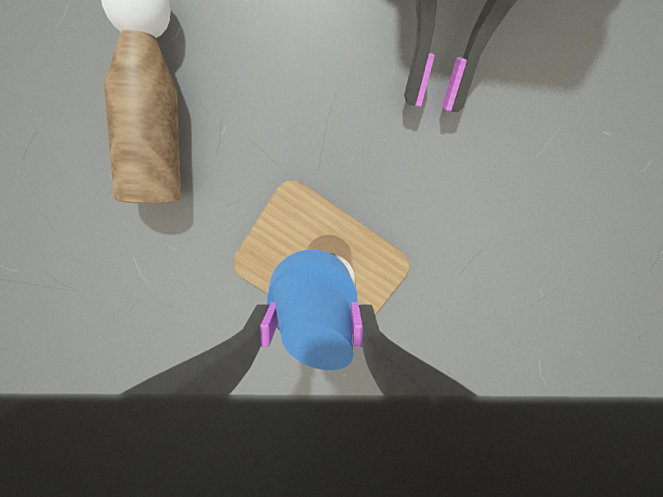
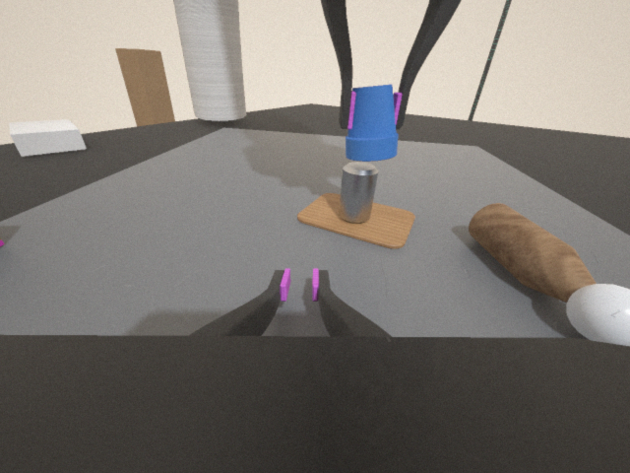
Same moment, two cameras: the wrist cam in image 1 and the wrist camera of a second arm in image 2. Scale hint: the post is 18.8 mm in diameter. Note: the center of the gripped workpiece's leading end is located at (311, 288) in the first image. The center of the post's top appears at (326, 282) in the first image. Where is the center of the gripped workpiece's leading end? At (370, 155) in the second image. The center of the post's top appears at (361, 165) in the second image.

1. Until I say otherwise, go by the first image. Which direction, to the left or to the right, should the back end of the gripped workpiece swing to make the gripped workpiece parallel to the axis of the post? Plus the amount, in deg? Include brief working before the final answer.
Leading end at (311, 288)
30 mm back along its center line: (317, 342)
If it were straight, that would be at (301, 334)
The difference has a component of 16.9 px to the right
At about 4.28 px/mm, that's 16.9 / 4.28 = 3.9 mm
Its back end leans asin(3.9 / 30) = 7° that way, so its leading end points to the left
Answer: 7° left
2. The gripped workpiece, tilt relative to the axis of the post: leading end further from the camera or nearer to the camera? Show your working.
If it were straight, the gripped workpiece would be seen about 21° from end-on
It's seen about 25° from end-on
Its back end leans 25 - 21 = 4° further from the camera, so its leading end points nearer to the camera
Answer: nearer
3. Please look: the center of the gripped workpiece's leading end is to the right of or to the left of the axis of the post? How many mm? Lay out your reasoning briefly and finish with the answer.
Leading end at (311, 288), post at (326, 282)
Gap along the axis ≈ 5.5 mm
Pushed straight on, it lands at (312, 282)
Its miss has a component of 13.7 px to the left
Scale that way ≈ 3.08 px/mm
Offset = 13.7 / 3.08 = 4.4 mm
Answer: 4.4 mm left
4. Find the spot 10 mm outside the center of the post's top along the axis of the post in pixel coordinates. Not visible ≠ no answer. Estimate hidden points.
(325, 293)
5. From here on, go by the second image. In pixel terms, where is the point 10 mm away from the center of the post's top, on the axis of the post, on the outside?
(363, 146)
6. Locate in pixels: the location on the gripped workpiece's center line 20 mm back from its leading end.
(371, 113)
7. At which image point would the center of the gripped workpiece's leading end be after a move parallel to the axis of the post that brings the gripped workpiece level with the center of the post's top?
(369, 165)
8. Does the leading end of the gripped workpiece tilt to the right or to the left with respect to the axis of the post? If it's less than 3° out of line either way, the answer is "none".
right
